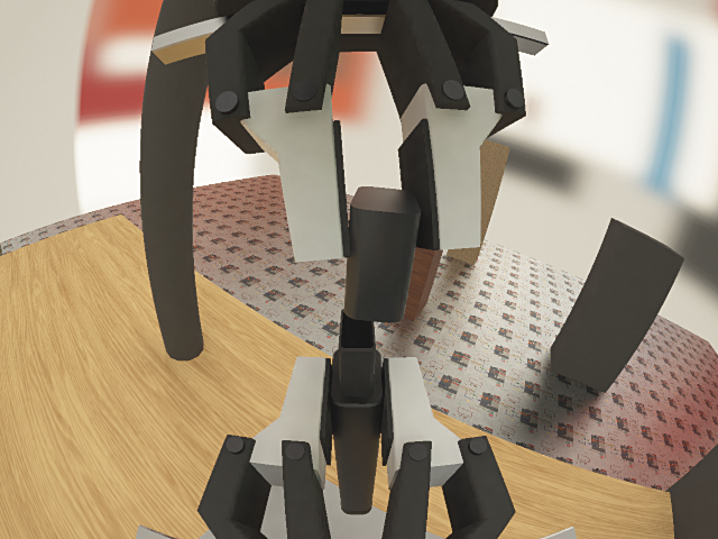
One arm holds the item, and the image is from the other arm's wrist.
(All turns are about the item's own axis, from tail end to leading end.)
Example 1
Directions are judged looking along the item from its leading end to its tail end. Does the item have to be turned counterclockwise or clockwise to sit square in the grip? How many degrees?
clockwise, 11 degrees
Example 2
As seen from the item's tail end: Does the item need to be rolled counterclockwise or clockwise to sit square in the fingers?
counterclockwise
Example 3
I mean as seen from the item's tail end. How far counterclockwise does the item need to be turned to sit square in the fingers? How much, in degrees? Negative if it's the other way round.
+11
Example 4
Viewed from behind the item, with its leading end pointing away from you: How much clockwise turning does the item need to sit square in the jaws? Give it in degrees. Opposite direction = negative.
-11
